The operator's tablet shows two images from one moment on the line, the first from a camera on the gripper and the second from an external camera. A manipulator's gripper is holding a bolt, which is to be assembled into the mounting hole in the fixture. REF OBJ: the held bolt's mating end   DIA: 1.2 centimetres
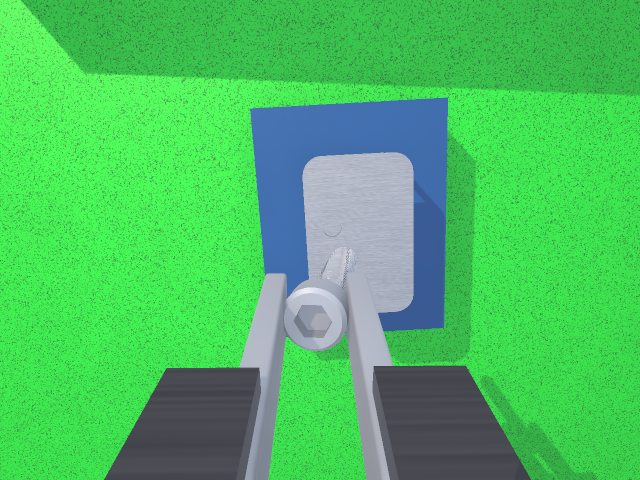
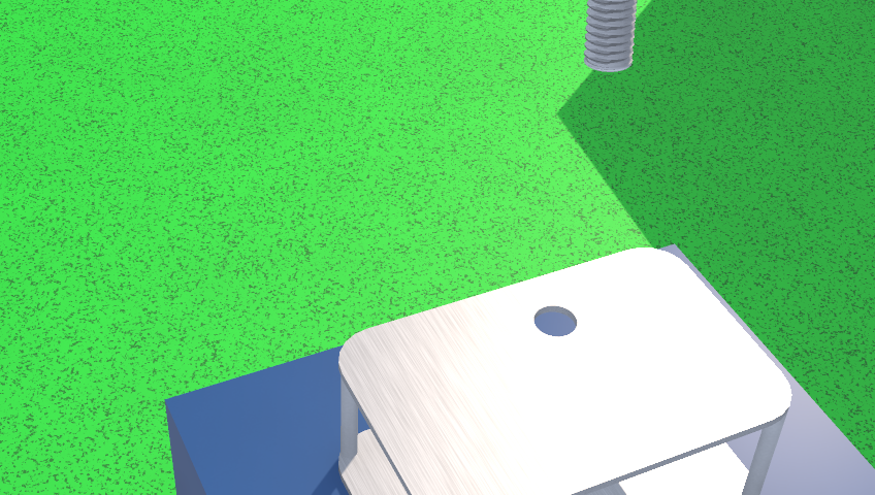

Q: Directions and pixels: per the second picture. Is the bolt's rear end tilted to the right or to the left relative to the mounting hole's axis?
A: left
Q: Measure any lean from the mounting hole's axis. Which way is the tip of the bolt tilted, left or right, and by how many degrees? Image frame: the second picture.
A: Right, 5 degrees
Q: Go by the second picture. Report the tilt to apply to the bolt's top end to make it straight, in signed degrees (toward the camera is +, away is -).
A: +10°
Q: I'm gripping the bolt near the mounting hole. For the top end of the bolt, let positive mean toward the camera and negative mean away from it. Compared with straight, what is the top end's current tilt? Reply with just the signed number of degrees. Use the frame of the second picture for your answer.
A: -10
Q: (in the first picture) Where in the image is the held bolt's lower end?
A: [344, 259]
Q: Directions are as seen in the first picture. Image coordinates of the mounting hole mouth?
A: [332, 228]
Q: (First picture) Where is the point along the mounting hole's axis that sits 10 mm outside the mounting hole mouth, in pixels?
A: [332, 231]
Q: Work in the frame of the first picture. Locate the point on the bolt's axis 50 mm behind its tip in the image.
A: [326, 294]
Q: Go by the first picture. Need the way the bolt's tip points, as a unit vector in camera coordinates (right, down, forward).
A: [0.18, -0.19, 0.97]
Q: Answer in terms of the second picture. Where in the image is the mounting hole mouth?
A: [555, 320]
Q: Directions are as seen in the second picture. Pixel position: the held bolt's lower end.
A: [607, 62]
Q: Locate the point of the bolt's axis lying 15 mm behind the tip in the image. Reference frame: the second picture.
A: [612, 3]
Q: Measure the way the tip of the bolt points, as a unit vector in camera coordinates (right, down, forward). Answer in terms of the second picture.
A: [0.00, 0.85, 0.52]
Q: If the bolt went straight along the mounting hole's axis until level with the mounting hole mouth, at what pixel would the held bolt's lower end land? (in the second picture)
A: [566, 322]
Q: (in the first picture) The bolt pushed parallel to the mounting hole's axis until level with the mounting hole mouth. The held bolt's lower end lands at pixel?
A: [334, 224]
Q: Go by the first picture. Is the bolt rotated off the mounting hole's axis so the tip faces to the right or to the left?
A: right
